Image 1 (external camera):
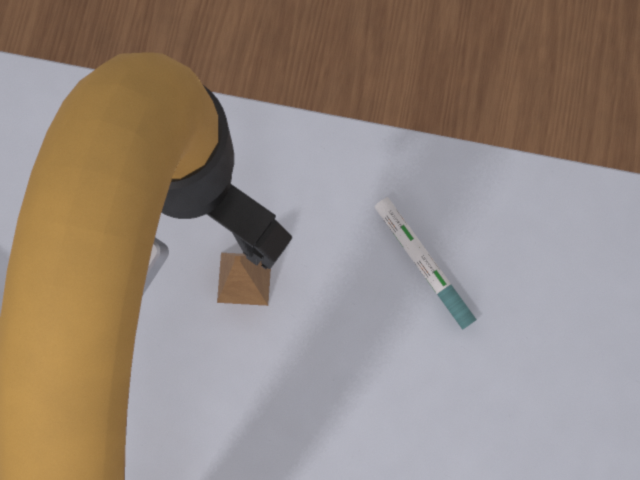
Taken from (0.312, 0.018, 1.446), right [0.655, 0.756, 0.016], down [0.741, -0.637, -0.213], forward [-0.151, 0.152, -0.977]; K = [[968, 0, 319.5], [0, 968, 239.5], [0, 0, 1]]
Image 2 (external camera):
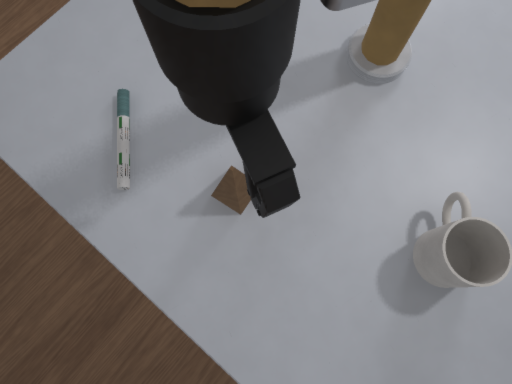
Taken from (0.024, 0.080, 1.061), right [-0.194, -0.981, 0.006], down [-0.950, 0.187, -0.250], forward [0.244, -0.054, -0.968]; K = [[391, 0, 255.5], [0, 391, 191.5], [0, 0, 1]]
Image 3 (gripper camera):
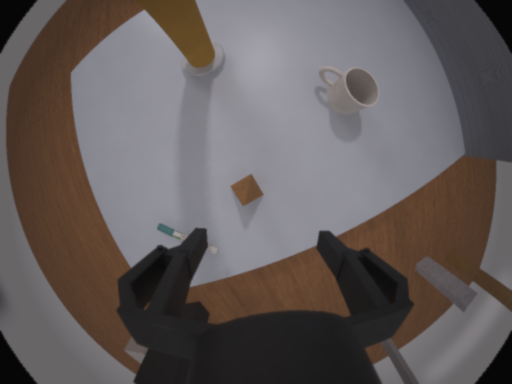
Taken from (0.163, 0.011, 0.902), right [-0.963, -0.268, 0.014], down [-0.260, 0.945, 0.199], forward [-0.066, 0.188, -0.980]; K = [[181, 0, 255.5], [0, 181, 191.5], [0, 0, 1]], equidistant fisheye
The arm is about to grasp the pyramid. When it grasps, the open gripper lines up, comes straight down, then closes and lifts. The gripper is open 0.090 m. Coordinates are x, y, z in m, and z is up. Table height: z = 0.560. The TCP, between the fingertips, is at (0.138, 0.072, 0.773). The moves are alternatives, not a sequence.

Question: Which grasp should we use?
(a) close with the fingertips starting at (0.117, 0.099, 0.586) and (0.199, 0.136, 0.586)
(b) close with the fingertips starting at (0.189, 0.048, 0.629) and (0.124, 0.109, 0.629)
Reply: (b)

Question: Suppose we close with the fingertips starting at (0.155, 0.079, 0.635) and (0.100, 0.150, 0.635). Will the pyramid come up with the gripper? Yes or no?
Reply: No

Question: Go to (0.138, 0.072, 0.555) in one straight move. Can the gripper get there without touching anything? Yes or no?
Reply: No
